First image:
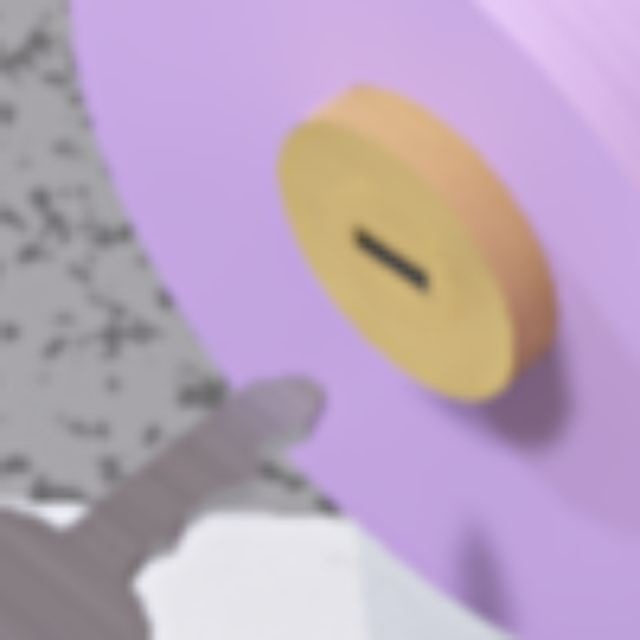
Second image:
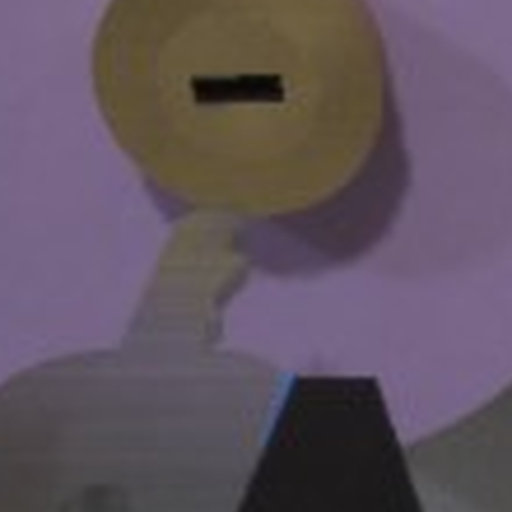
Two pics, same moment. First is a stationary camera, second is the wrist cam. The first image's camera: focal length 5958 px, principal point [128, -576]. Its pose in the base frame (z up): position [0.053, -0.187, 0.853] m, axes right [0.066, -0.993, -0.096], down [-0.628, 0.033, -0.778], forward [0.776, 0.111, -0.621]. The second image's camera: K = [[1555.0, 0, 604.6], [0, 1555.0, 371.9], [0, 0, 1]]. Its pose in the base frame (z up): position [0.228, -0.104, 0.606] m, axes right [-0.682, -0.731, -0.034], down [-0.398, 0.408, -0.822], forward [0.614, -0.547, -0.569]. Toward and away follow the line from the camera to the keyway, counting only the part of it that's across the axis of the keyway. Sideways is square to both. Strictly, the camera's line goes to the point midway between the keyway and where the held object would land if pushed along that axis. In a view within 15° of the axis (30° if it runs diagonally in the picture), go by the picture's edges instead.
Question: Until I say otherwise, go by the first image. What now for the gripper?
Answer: Move the grasped key 4 mm up in the image and 6 mm towards the camera. Then push it straight in.
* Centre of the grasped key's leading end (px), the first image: [316, 389]
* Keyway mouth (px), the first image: [392, 260]
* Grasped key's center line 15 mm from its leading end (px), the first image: [156, 515]
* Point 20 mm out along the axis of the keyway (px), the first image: [181, 427]
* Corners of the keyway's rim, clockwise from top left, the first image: [354, 223], [429, 273], [431, 297], [357, 247]
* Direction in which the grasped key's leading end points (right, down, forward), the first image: [0.73, -0.48, 0.49]
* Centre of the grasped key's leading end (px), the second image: [229, 213]
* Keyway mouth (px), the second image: [237, 89]
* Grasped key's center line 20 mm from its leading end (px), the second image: [168, 359]
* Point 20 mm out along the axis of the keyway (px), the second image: [181, 213]
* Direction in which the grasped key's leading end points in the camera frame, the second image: [0.00, -0.57, 0.82]
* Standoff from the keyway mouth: 8 mm
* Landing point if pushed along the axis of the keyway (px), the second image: [247, 166]
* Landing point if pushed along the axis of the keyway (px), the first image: [396, 325]
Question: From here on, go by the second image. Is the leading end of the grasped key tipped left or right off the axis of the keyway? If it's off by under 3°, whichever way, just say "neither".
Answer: neither
